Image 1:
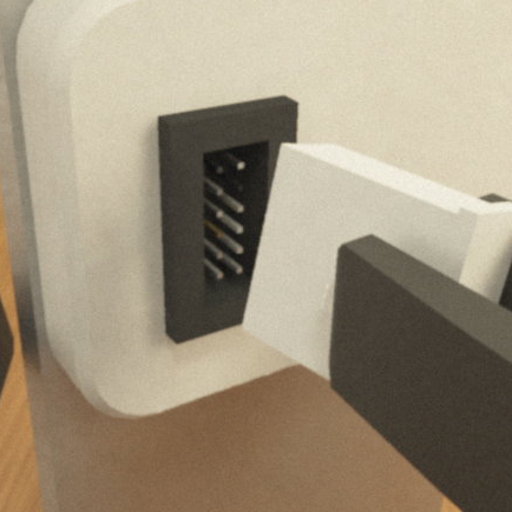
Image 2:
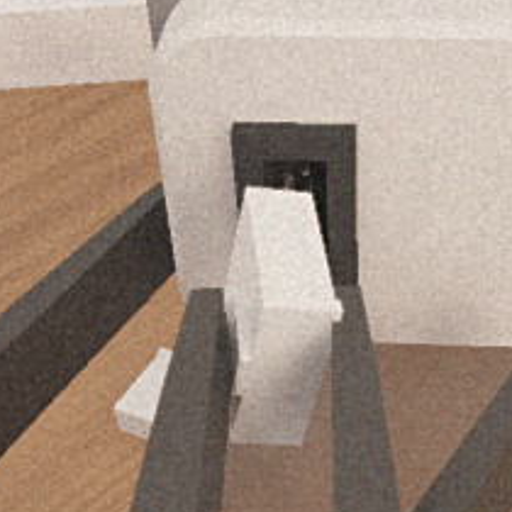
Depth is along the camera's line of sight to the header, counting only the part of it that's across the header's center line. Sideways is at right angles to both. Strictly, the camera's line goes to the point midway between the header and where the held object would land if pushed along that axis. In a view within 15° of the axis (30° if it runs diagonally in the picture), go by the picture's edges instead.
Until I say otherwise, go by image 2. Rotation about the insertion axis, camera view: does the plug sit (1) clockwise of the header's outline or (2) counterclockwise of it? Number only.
1
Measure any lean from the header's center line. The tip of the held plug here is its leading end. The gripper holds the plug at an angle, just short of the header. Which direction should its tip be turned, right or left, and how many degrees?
Right, 12.2 degrees
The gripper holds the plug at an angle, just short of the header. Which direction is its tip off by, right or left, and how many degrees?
Left, 12.2 degrees
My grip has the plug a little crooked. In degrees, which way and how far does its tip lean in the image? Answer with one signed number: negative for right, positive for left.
12.2°
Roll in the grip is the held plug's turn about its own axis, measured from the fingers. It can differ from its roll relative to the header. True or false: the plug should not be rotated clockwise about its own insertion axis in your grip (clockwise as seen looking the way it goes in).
True
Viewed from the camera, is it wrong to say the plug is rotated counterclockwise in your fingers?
Yes
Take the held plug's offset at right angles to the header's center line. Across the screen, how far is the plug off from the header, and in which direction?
3.9 mm to the left
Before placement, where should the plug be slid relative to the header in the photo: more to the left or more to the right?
It should be slid more to the right.
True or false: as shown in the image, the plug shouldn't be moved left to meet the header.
True
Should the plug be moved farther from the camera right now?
Yes
